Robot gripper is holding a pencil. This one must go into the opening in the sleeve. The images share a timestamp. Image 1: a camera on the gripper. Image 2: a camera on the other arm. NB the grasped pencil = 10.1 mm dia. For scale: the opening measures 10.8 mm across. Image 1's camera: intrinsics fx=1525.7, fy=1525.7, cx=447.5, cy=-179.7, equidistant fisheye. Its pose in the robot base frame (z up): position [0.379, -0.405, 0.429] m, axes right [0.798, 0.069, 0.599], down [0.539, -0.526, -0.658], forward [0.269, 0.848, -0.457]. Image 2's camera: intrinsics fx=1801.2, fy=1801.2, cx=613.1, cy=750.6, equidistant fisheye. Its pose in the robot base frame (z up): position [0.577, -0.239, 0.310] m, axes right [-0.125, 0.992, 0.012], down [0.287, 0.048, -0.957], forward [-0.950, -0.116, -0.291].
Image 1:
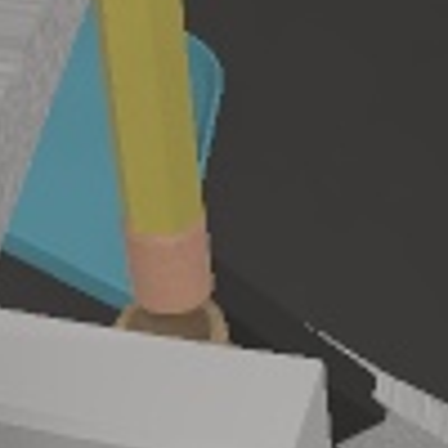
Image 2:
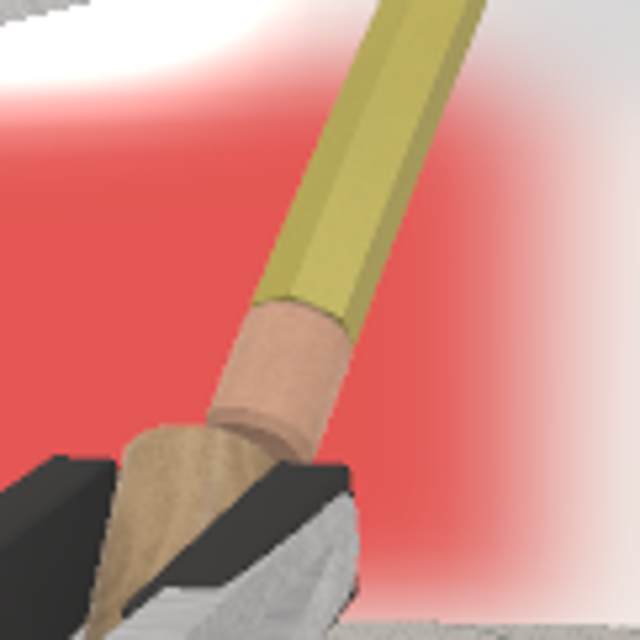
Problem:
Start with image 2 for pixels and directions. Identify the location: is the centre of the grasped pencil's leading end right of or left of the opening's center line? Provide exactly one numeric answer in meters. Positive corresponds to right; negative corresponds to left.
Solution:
0.0042
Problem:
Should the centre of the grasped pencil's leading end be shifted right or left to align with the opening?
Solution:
Left
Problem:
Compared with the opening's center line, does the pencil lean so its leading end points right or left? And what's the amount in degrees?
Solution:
Left, 9°
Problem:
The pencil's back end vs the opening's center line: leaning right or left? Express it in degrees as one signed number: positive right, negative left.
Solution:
9
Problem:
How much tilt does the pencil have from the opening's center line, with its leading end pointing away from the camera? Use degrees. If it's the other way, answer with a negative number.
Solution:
4
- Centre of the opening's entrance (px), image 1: [168, 329]
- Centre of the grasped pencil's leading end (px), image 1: [172, 293]
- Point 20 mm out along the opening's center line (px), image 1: [141, 218]
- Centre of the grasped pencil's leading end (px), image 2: [256, 448]
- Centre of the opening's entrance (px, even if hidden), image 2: [203, 464]
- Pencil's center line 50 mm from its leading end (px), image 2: [424, 23]
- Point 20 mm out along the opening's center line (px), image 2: [244, 276]
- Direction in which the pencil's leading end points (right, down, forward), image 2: [-0.24, 0.91, -0.33]
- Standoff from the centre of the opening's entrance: 0.0017 m
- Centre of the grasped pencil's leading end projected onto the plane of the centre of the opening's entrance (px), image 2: [253, 464]
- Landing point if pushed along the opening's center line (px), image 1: [175, 301]
